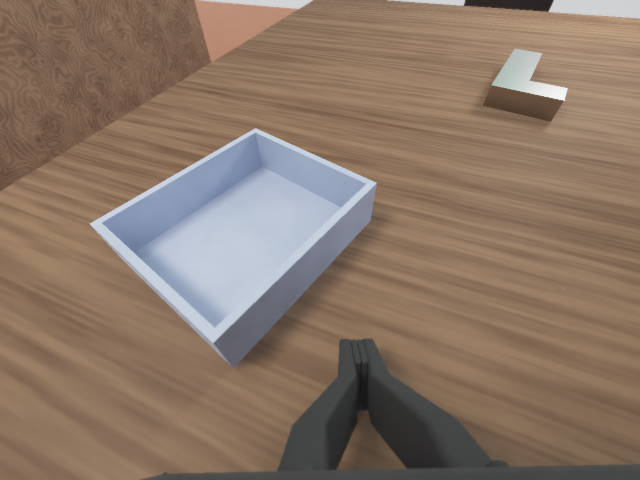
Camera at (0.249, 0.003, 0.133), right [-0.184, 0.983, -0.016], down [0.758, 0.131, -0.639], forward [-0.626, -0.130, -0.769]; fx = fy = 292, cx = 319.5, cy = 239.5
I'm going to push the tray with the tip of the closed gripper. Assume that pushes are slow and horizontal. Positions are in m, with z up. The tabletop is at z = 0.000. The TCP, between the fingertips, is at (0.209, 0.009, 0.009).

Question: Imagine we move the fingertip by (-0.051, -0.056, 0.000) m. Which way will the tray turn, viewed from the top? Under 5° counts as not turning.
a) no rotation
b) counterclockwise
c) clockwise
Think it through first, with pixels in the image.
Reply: The push goes from (356, 361) to (263, 246).
In the image, it goes mostly up.
The center of mass is at (248, 228).
The push's line passes through the center of mass.
Pushing up, through the center of mass, slides it with almost no turn.
Answer: a

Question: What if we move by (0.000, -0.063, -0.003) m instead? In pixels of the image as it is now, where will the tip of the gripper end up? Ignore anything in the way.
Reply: (215, 337)

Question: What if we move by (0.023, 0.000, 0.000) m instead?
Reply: (349, 426)
